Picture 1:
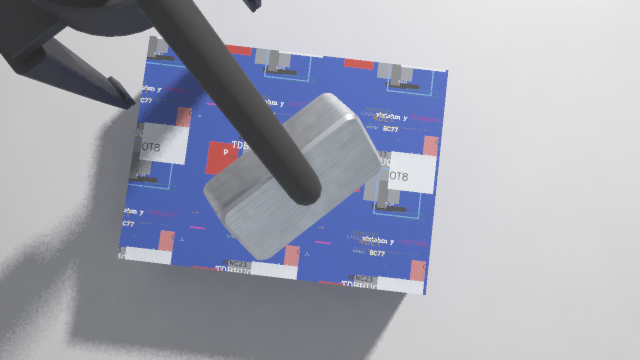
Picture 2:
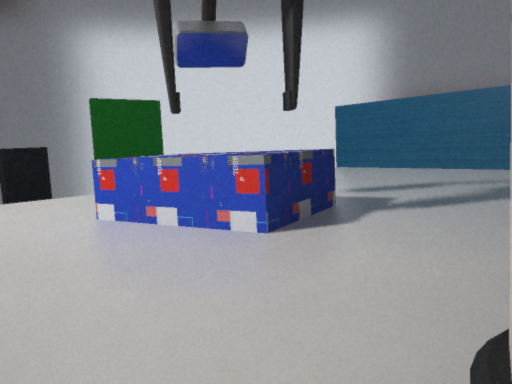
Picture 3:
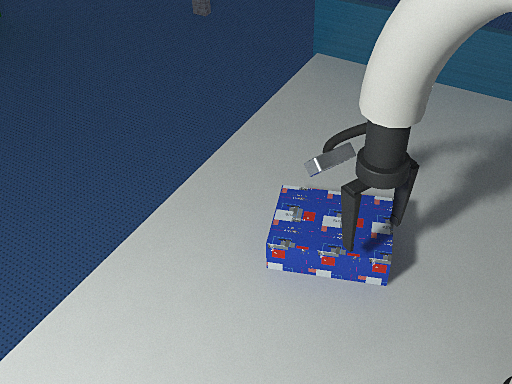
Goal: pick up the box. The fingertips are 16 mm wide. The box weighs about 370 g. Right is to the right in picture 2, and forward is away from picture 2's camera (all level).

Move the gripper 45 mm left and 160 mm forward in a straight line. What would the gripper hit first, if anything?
Nothing
